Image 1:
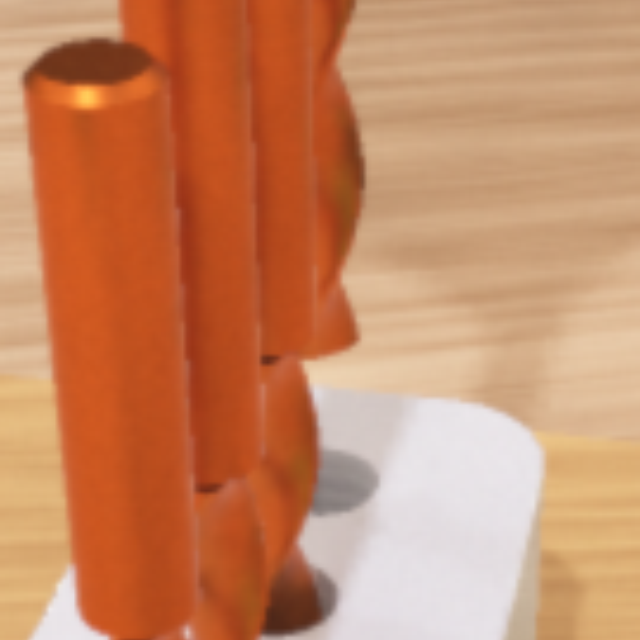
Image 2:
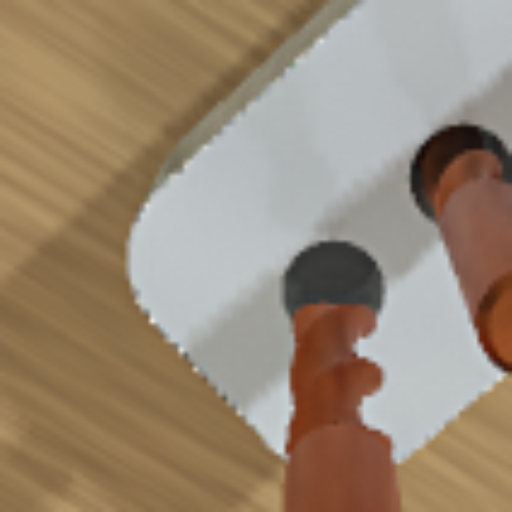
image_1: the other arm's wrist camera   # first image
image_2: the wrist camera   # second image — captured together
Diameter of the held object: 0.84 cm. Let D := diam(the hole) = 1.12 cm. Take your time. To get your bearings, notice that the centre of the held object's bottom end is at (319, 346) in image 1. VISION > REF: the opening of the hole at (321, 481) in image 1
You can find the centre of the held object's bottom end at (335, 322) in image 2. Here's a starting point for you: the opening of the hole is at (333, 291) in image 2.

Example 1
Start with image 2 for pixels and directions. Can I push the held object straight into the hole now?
Yes. It's lined up and straight, so push it straight in.
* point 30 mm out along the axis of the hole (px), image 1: (314, 202)
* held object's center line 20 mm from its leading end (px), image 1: (316, 149)
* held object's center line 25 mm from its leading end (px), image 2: (337, 388)
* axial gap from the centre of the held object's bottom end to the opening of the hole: 15.2 mm
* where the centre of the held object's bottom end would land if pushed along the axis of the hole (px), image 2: (333, 289)
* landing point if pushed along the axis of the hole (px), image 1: (322, 482)

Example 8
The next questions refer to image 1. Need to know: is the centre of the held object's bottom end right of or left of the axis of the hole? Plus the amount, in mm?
0.1 mm right
